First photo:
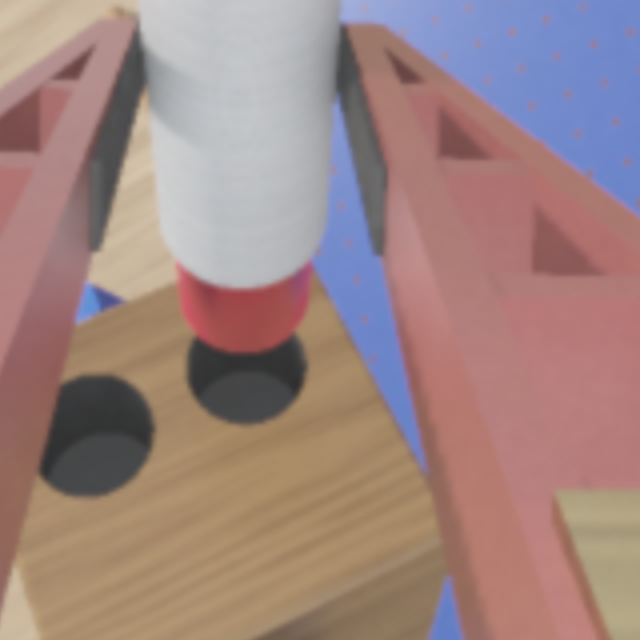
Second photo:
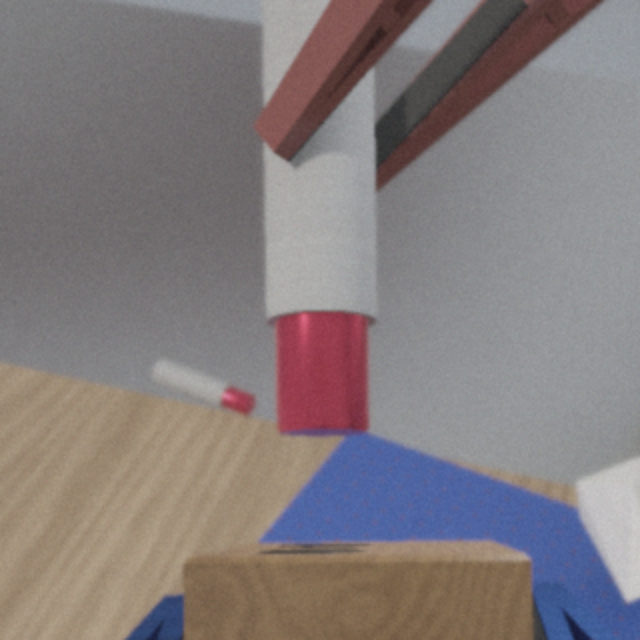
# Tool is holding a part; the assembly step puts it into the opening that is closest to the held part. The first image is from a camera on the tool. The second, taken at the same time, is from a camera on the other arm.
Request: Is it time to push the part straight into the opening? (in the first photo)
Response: Yes. It's lined up and straight, so guide it straight in.
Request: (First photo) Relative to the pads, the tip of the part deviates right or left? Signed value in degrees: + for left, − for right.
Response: -1
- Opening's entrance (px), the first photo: (246, 365)
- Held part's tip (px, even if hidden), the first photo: (244, 293)
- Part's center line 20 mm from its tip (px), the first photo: (243, 187)
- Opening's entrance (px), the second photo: (324, 545)
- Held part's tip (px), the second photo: (323, 432)
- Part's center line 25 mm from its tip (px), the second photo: (321, 258)
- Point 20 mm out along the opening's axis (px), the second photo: (322, 405)
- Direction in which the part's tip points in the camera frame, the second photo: [0.01, 1.00, 0.01]
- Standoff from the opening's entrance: 16 mm
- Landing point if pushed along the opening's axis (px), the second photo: (324, 545)
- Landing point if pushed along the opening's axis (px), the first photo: (246, 365)
